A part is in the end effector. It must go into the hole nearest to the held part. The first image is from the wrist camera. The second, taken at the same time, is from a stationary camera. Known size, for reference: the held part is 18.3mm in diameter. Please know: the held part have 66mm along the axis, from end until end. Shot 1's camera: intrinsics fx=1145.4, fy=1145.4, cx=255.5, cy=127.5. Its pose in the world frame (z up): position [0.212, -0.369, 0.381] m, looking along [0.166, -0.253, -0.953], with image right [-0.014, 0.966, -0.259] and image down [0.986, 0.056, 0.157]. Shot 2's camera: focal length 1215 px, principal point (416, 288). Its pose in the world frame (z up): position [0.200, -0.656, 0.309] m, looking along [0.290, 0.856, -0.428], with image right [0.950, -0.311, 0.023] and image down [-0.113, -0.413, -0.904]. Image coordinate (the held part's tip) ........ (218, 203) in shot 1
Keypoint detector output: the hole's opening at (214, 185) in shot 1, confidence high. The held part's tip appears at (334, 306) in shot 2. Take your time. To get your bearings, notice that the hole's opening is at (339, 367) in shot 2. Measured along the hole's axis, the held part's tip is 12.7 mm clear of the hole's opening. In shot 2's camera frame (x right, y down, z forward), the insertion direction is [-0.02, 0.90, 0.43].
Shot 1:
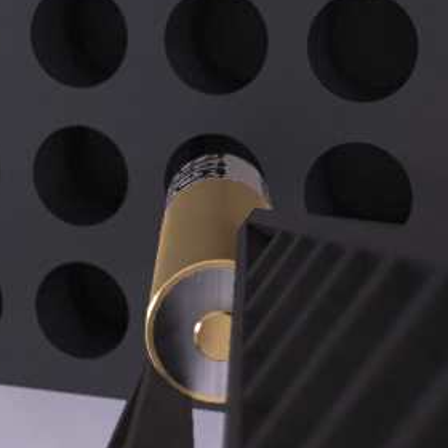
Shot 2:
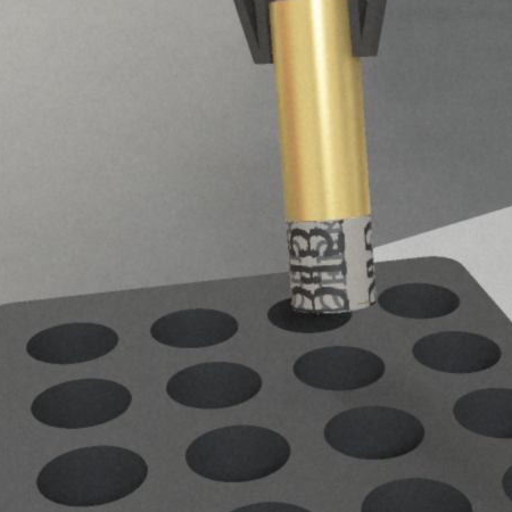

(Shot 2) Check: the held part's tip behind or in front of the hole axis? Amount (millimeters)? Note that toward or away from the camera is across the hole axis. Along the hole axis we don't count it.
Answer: Behind, 5 mm

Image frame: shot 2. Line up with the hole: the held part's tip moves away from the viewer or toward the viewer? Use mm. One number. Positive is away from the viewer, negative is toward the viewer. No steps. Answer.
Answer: -5

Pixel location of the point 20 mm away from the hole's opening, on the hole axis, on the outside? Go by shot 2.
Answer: (338, 284)

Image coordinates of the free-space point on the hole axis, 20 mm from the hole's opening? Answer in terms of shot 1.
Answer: (180, 209)

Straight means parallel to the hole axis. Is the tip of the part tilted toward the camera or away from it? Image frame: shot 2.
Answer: toward

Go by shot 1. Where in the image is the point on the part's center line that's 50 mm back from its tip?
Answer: (220, 293)

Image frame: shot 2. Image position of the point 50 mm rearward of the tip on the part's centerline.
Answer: (317, 72)

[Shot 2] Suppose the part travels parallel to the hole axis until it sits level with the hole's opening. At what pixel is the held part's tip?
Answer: (335, 357)

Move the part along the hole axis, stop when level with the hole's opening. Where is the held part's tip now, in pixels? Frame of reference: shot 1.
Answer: (238, 188)

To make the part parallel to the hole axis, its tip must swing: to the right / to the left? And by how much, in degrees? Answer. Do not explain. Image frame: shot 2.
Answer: Left, 4°

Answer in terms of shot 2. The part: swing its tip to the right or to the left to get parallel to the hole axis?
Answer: Left
